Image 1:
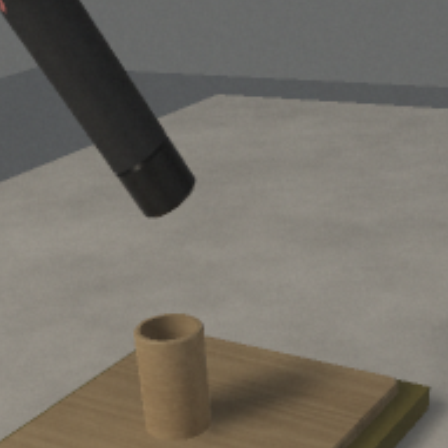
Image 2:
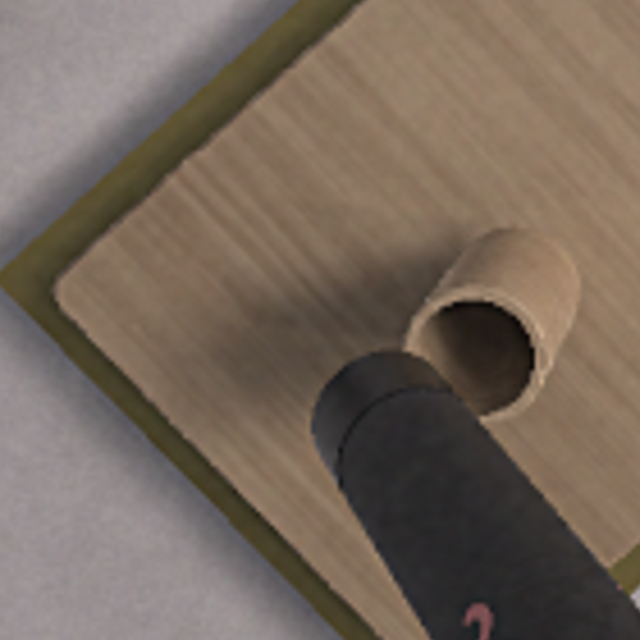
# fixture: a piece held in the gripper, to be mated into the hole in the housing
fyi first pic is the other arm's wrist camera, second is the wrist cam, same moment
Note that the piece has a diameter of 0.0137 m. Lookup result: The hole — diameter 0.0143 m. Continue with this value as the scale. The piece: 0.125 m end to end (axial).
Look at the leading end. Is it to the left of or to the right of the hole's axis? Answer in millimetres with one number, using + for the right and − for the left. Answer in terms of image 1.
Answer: 3.8
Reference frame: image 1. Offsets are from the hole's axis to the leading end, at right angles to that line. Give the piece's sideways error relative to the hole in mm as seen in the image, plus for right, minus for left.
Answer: +3.8 mm
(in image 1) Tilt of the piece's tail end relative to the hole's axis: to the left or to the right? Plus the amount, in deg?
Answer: 29° left
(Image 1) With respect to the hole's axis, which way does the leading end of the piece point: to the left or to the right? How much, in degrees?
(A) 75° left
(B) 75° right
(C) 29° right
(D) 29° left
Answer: C
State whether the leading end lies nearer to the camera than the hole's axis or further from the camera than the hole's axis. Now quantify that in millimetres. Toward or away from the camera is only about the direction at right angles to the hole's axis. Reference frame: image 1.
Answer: 4.6 mm nearer
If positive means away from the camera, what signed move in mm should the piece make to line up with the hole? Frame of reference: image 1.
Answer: +4.6 mm
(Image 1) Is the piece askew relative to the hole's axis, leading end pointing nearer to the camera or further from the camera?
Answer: further
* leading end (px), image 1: (172, 200)
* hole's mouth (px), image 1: (168, 327)
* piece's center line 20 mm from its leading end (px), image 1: (118, 121)
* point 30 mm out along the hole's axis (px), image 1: (155, 203)
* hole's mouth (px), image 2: (474, 357)
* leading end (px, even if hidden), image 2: (379, 413)
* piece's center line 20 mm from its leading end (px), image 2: (435, 491)
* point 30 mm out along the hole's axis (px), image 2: (414, 456)
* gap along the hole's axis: 31.8 mm
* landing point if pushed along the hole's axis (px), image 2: (448, 314)
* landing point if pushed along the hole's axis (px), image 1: (184, 333)
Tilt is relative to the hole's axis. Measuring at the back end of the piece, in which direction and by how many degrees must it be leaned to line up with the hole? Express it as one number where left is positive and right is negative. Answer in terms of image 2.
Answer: +29°
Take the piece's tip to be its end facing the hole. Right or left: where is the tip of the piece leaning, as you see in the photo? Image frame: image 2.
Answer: left
